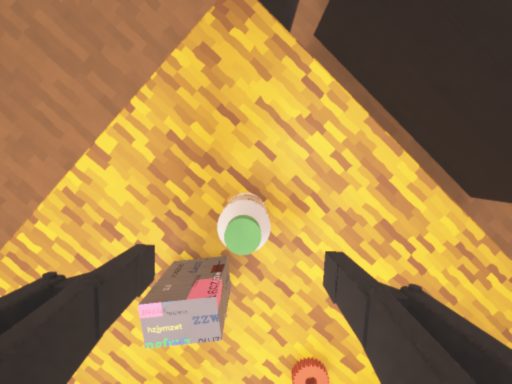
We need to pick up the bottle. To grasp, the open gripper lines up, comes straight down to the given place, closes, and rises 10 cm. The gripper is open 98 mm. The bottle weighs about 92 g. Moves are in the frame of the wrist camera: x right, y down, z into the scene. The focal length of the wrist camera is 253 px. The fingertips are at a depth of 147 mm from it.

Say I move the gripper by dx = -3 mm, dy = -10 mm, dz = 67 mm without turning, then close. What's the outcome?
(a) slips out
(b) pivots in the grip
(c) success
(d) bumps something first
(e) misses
c

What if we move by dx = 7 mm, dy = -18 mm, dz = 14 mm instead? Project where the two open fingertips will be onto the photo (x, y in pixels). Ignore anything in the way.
[174, 227] and [328, 233]

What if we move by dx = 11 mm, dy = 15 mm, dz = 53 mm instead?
[195, 262] and [319, 267]

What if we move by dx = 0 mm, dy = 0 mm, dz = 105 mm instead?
[197, 232] and [295, 236]

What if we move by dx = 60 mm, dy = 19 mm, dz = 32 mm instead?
[258, 275] and [395, 280]

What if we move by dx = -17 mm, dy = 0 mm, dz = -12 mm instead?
[113, 268] and [296, 274]

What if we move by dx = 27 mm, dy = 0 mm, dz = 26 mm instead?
[210, 251] and [353, 256]

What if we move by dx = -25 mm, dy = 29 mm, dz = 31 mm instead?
[136, 290] and [276, 295]

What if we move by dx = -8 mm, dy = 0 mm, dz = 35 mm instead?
[163, 248] and [299, 253]
